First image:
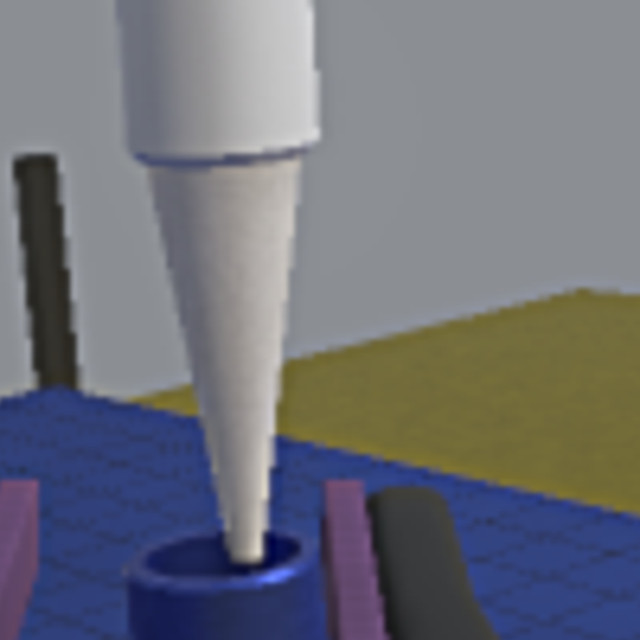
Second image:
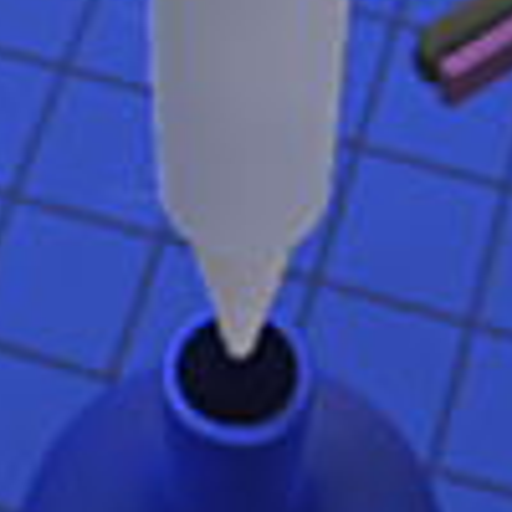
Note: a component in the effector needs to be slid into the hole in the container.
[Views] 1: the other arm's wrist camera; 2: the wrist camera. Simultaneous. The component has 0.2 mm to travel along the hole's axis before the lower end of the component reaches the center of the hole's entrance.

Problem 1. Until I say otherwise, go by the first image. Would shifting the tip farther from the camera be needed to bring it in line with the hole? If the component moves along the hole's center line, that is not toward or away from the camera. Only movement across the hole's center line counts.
yes

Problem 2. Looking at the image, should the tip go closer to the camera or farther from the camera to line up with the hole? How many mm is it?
2 mm farther

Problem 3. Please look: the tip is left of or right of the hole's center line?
right

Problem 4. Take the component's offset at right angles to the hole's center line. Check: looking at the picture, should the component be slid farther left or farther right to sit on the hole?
Farther left

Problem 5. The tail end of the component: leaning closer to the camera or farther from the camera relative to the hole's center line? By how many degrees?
1 degree closer
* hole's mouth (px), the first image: (222, 554)
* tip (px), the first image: (246, 556)
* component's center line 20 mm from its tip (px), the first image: (231, 296)
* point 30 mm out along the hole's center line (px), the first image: (185, 165)
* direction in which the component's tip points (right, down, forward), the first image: [0.06, 0.99, 0.12]
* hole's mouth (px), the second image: (236, 370)
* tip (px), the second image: (239, 345)
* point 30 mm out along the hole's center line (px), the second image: (241, 231)
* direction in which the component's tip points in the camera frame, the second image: [0.01, 0.51, 0.86]
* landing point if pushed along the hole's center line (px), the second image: (239, 346)
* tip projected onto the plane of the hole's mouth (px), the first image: (246, 558)
